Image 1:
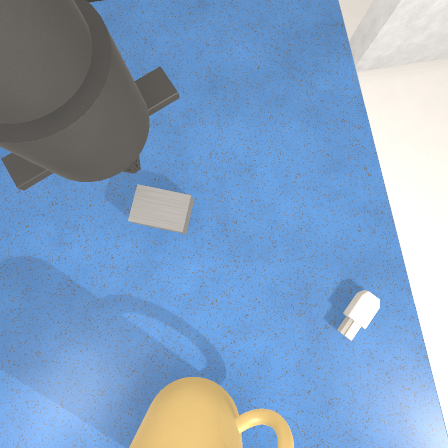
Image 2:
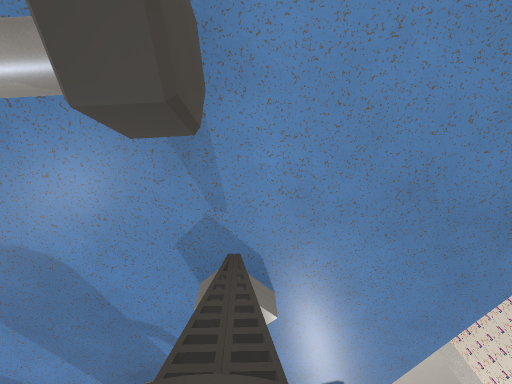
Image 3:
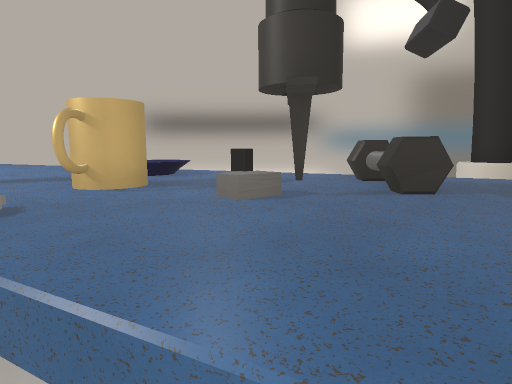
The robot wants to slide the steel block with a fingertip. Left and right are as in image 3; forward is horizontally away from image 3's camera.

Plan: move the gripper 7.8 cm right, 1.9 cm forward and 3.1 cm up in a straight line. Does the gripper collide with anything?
No
